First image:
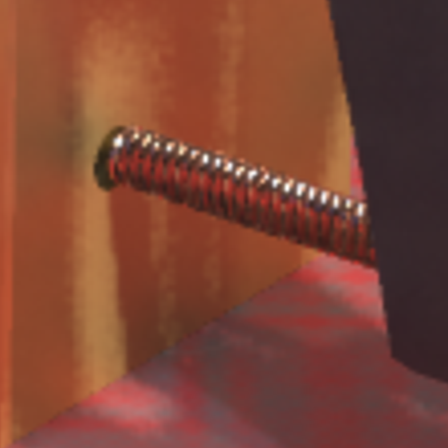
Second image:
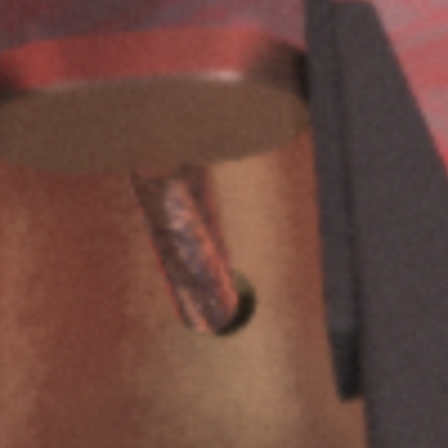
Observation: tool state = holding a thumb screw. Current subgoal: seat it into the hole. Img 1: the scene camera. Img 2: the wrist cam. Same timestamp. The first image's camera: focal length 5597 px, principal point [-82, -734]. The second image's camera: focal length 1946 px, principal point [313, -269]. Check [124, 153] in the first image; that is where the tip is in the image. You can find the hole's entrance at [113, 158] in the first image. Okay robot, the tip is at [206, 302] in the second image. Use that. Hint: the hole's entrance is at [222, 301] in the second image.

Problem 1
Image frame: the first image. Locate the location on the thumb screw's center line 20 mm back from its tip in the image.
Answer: [334, 223]
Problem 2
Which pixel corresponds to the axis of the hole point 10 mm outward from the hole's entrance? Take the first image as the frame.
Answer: [217, 193]
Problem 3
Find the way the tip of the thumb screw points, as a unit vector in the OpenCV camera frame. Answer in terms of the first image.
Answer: [-0.79, -0.18, 0.59]
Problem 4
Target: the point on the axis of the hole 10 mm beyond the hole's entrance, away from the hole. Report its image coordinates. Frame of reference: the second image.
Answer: [210, 261]
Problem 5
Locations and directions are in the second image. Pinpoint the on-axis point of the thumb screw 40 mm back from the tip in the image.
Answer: [143, 107]
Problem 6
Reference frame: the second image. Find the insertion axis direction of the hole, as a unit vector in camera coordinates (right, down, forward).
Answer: [0.05, 0.54, 0.84]
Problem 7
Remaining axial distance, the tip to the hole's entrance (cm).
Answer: 0.02 cm
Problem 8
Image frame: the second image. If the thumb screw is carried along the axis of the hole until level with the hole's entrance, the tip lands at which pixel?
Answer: [206, 303]
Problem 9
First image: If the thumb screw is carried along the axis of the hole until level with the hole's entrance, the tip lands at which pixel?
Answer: [122, 153]
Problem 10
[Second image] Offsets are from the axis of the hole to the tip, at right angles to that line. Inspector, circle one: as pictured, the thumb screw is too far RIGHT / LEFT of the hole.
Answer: Left
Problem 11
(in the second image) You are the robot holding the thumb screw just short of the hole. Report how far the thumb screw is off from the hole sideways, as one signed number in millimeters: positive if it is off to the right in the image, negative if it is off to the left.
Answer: -1.2 mm
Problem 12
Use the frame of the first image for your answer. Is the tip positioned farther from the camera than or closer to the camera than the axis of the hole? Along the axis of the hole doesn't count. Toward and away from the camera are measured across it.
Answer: farther
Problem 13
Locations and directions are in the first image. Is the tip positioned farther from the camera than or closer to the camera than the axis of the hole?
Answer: farther
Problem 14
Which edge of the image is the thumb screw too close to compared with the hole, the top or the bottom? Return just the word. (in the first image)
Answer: top
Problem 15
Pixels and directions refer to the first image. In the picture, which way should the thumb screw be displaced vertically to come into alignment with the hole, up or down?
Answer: Down
